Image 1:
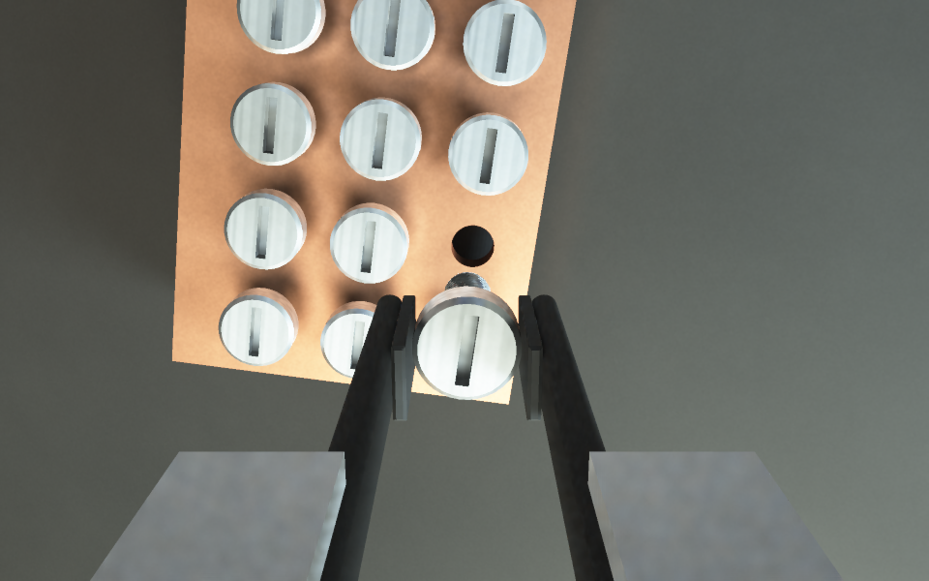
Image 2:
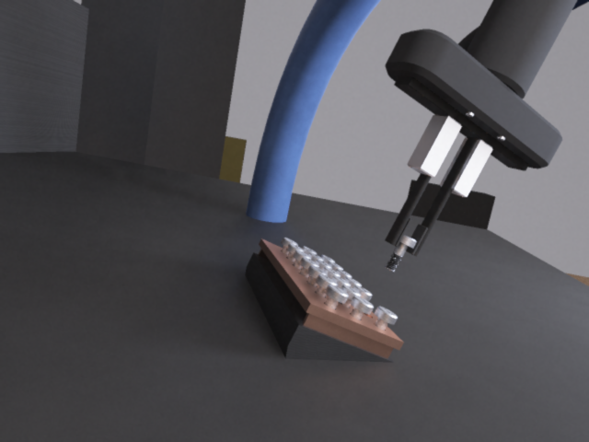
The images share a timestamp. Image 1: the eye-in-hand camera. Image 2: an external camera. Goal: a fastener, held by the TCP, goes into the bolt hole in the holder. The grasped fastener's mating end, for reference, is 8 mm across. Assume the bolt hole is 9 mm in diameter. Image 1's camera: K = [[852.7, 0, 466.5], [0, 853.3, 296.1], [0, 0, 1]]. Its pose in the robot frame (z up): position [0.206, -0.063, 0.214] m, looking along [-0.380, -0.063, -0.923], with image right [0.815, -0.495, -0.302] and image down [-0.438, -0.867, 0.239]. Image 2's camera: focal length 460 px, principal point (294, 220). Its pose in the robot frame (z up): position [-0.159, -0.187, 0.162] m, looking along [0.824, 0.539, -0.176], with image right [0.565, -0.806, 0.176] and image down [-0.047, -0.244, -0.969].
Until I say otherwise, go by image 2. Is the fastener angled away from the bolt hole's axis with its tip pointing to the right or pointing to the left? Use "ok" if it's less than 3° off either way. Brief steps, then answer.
Tip at (389, 269)
20 mm back along its center line: (402, 245)
If it were straight, that would be at (402, 245)
The difference has a component of 0.0 px to the left
At about 1.43 px/mm, that's 0.0 / 1.43 = 0.0 mm
Its rear end leans asin(0.0 / 20) = 0° that way
Final answer: ok

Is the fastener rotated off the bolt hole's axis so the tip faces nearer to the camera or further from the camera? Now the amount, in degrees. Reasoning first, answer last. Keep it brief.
If it were straight, the fastener would be seen about 86° from end-on
It's seen about 86° from end-on
Its rear end leans 86 - 86 = 0°
Final answer: 0°

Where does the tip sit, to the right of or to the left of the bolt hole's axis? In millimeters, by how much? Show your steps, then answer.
Tip at (389, 269), bolt hole at (367, 314)
Gap along the axis ≈ 36.6 mm
Pushed straight in, it lands at (365, 313)
Its miss has a component of 1.9 px to the left
Scale that way ≈ 1.41 px/mm
Offset = 1.9 / 1.41 = 1.3 mm
Final answer: 1.3 mm left
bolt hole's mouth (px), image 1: (472, 246)
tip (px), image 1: (467, 293)
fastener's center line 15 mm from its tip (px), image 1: (467, 322)
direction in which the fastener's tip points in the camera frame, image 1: [0.00, -0.29, 0.96]
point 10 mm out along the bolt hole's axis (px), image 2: (373, 302)
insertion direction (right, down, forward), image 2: [-0.46, 0.89, 0.08]
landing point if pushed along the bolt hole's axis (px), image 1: (467, 242)

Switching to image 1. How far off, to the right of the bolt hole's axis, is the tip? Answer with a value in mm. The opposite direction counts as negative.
-1.1
